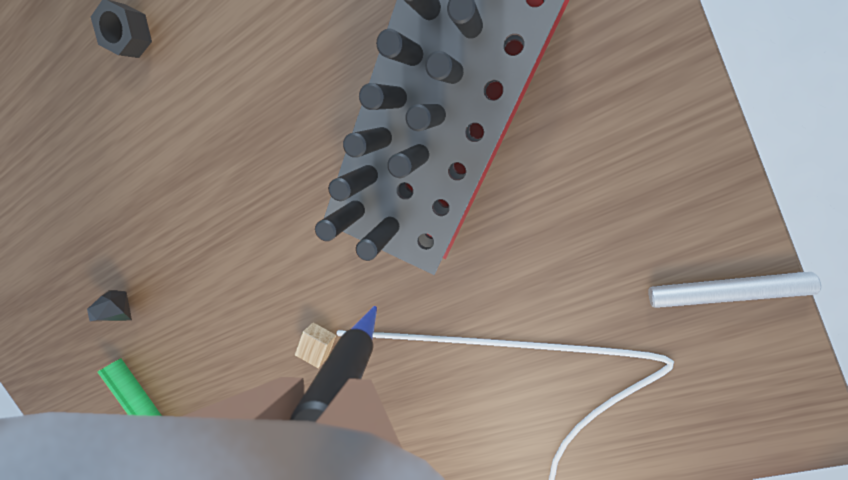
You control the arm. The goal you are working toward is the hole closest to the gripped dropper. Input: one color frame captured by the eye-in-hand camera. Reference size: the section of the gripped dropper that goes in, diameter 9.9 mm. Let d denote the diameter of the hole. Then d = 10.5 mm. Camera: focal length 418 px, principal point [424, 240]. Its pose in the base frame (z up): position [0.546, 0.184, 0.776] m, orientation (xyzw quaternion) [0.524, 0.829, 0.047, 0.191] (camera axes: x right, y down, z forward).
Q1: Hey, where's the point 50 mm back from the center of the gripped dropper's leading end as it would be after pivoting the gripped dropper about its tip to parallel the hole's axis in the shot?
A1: [325, 382]
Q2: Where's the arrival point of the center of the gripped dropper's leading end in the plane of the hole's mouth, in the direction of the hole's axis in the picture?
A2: [417, 243]
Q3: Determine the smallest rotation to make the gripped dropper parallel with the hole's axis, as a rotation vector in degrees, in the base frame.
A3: [4, 12, -1]
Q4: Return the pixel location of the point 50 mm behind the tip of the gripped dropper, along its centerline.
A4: [348, 359]
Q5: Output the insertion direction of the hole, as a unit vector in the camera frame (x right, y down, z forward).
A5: [0.20, -0.31, 0.93]
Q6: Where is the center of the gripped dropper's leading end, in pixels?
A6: [374, 308]
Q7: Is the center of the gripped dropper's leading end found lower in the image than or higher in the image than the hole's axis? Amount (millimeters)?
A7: Lower, 2 mm
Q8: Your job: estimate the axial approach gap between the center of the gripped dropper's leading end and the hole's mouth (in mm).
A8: 85 mm
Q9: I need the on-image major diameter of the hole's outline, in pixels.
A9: 17 px
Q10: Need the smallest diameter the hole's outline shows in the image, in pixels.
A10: 16 px
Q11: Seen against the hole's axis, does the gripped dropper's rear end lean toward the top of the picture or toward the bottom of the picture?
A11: Up
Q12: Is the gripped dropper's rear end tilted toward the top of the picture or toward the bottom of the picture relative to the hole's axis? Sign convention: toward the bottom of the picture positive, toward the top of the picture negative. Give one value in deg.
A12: -9.7
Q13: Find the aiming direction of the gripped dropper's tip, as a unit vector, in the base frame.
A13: [0.22, -0.15, -0.96]
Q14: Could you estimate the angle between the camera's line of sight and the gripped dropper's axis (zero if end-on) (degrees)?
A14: 20.2°
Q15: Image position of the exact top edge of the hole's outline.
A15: [425, 233]
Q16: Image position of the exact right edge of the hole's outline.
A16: [434, 242]
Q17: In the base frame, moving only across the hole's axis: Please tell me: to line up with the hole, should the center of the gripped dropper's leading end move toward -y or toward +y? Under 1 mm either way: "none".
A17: +y
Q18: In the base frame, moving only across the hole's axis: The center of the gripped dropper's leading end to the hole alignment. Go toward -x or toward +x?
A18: -x
